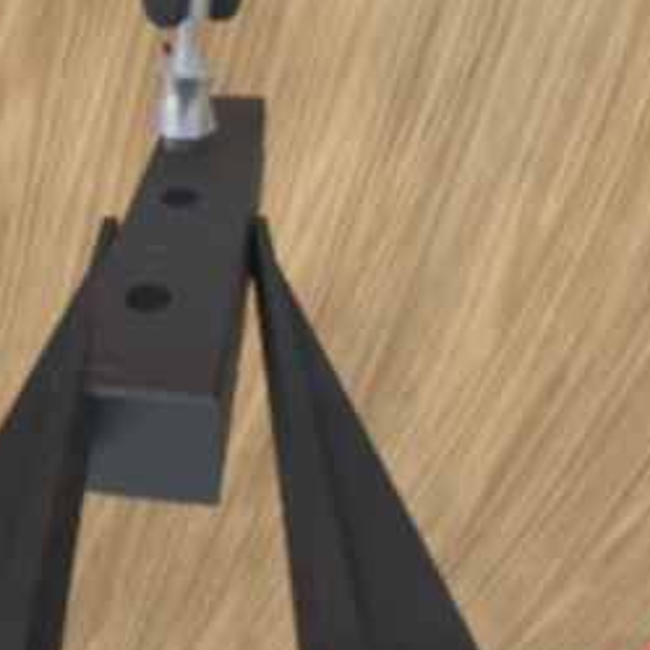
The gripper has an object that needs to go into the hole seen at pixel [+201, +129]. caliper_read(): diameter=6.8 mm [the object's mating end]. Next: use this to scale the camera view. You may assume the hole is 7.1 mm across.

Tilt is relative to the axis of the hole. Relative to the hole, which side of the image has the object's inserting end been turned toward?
Left
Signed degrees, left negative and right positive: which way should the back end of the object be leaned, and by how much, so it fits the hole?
-5°
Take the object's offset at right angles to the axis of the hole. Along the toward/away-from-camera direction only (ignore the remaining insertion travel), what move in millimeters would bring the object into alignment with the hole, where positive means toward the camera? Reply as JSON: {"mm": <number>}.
{"mm": -10.8}
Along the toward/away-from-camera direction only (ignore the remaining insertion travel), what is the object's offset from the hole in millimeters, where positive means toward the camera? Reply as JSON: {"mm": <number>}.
{"mm": 10.8}
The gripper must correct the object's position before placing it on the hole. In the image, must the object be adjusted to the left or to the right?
To the right
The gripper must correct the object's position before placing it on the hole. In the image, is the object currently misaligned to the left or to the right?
To the left
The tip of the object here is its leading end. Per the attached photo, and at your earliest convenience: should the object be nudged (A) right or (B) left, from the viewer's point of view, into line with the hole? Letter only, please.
A
